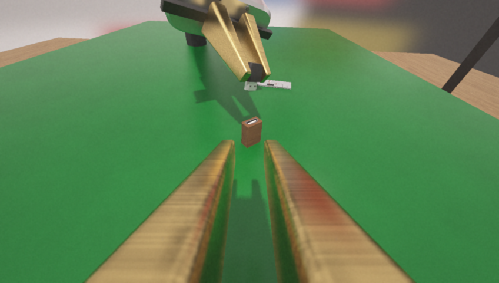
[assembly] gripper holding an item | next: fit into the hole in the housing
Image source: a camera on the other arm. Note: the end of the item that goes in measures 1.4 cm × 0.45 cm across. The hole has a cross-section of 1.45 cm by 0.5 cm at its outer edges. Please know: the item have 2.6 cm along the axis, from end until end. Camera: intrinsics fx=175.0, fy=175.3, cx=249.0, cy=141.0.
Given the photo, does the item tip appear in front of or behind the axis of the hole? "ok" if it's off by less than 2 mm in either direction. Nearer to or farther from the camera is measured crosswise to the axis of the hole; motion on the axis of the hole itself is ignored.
Behind
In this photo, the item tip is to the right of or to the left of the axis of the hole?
Left
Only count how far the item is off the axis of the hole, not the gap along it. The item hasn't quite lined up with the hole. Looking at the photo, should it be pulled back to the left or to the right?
It should be pulled back to the right.
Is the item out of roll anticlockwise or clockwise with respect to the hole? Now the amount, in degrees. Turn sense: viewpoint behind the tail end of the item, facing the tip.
Can't tell exactly from this view: probably between 24 degrees clockwise and 11 degrees anticlockwise. A closer look or another angle would help.
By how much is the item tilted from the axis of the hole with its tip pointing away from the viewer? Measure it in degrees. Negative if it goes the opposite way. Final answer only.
-14
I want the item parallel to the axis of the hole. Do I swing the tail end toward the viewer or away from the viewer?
Toward
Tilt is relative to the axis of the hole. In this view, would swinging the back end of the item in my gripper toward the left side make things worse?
No
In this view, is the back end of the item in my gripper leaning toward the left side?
No
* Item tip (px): (250, 90)
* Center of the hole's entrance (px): (252, 121)
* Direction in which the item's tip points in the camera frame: [-0.16, 0.88, 0.45]
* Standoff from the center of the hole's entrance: 37.0 mm
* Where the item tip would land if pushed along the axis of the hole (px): (249, 119)
